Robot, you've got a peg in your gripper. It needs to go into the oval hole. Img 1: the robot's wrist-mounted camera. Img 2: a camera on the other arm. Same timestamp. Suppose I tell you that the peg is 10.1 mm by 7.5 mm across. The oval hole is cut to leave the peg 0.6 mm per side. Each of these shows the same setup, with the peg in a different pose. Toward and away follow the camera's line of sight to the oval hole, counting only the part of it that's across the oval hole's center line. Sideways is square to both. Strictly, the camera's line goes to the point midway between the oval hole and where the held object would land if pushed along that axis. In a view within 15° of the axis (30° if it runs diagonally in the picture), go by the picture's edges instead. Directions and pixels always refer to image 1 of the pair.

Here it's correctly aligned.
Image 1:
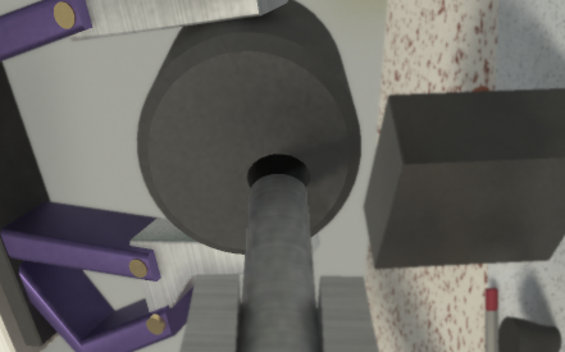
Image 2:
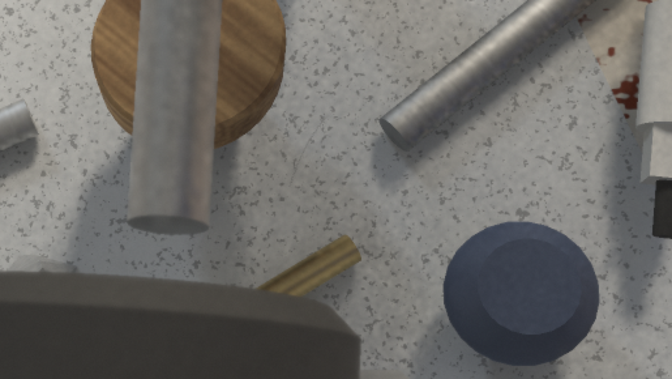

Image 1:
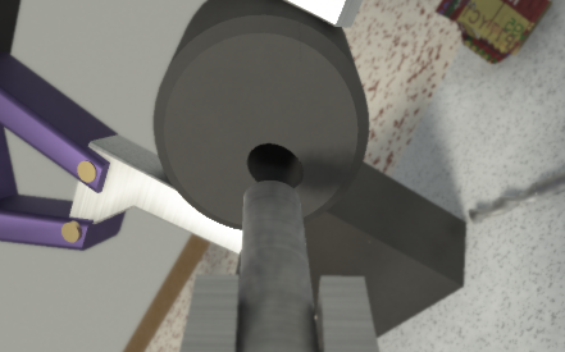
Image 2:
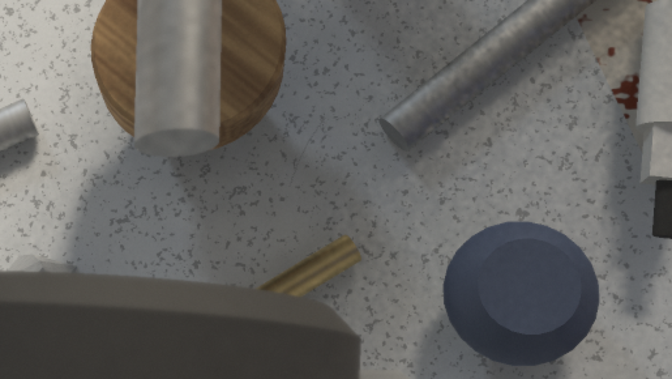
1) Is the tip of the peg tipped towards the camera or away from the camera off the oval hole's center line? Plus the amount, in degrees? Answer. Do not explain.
2° away
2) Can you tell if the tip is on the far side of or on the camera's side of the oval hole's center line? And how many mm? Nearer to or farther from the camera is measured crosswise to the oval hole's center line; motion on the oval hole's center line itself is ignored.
0.1 mm to the far side
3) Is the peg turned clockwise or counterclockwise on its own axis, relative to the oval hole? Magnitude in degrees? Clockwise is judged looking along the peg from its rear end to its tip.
23° counterclockwise
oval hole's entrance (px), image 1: (275, 168)

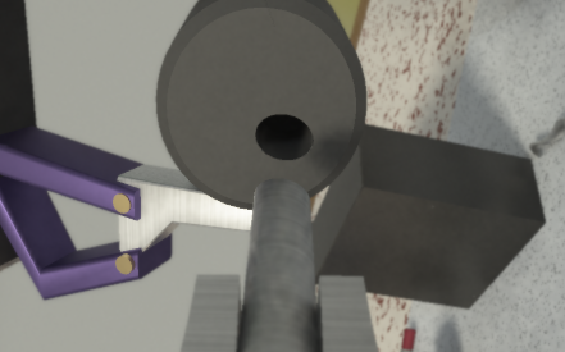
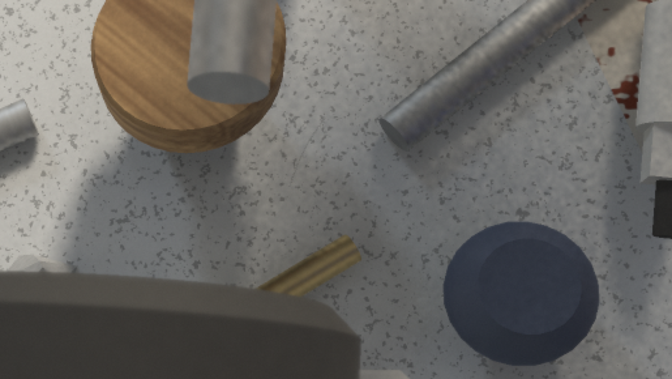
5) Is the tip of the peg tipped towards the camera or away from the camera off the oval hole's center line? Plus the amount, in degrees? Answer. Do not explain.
1° towards
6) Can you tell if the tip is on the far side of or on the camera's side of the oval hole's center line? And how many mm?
4.6 mm to the far side
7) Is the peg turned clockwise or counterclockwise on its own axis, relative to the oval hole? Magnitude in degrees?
3° clockwise
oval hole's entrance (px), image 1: (284, 137)

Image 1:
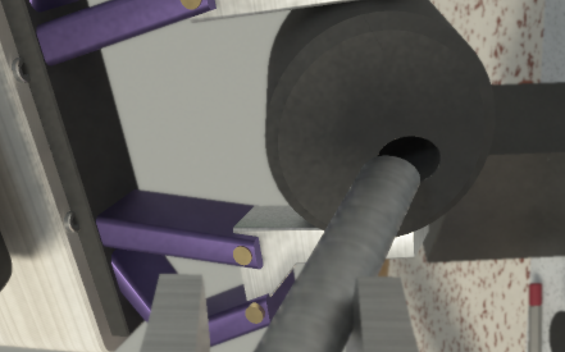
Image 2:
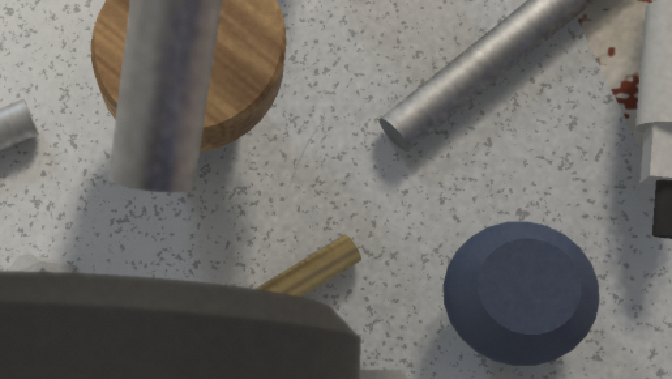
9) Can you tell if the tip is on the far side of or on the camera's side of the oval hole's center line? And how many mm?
3.1 mm to the camera's side
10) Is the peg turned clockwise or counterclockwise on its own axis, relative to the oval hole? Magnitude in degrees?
0°
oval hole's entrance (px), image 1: (408, 160)
